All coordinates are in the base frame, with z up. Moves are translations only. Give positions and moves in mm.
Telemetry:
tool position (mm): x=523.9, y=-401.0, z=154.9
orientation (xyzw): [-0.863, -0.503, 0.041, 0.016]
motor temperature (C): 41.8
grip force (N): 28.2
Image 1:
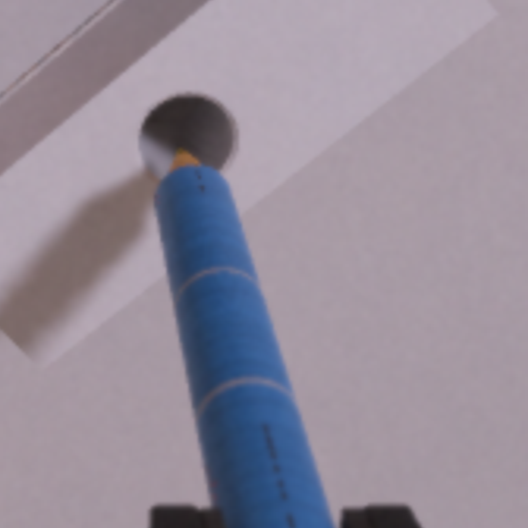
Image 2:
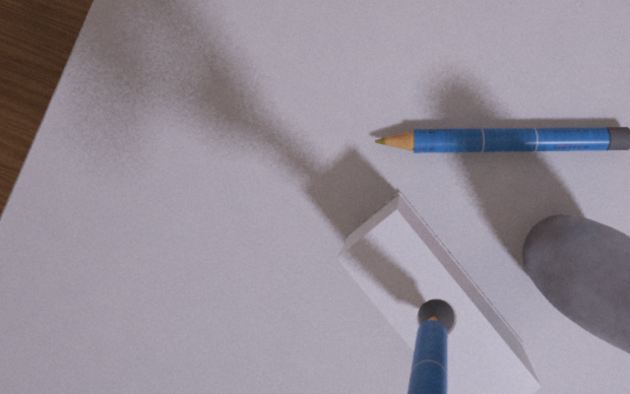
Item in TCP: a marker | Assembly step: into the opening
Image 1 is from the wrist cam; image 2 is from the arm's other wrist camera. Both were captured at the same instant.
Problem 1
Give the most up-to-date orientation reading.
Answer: [-0.863, -0.503, 0.041, 0.016]
